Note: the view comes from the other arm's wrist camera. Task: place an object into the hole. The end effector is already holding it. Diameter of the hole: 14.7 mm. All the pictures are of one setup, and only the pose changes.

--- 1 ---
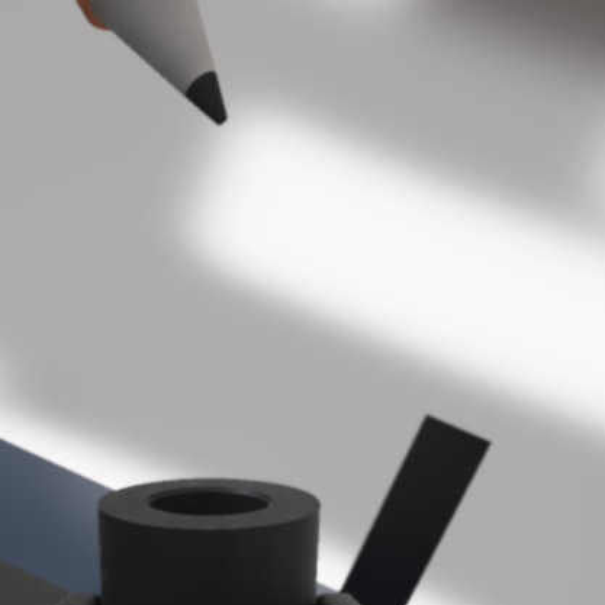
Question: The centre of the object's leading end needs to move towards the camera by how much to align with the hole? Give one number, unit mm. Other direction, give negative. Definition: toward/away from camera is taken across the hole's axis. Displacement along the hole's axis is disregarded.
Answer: 0.8

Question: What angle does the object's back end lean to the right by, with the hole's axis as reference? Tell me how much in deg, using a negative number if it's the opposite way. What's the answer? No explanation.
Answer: -32

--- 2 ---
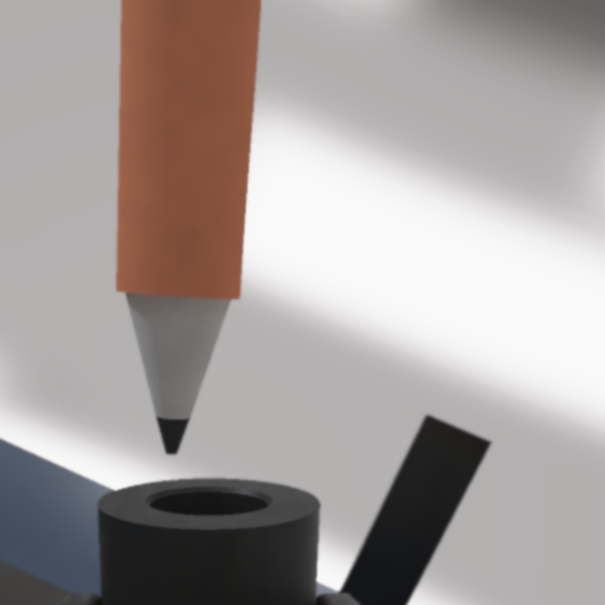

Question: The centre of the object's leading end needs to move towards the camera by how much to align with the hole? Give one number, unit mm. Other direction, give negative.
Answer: -3.0

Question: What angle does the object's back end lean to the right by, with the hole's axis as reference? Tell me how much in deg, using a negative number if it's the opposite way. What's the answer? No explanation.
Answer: 3
